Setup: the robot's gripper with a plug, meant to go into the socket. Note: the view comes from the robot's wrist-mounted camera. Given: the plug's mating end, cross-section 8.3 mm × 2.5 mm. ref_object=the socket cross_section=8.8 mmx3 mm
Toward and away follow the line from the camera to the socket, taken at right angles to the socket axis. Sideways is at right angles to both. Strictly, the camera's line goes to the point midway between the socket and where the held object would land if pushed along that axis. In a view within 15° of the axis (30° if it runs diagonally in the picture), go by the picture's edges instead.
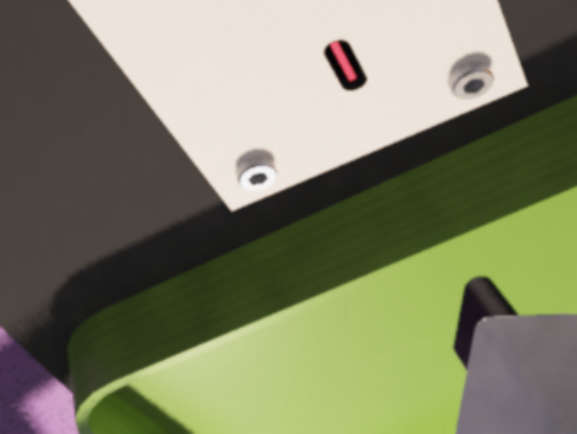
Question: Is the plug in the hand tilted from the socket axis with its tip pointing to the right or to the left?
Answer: Left
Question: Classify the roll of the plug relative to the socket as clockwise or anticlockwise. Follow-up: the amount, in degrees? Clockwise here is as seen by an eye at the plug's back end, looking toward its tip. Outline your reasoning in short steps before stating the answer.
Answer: Across its tip, its midline runs from x=457, y=315 to x=486, y=314
Matched to the socket, that would run from x=458, y=321 to x=485, y=308
So it's rolled about 31° clockwise
Answer: 31° clockwise
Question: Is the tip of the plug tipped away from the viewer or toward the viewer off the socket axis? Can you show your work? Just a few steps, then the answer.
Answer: If it were straight, the plug would be seen about 63° from end-on
It's seen about 46° from end-on
Its back end leans 63 - 46 = 17° toward the viewer, so its tip points away from the viewer
Answer: Away
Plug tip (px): x=471, y=315
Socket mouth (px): x=345, y=66
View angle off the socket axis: 48°
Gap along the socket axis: 31.1 mm
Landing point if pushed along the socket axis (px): x=347, y=64
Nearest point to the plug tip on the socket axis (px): x=468, y=316
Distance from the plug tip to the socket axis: 0.3 mm
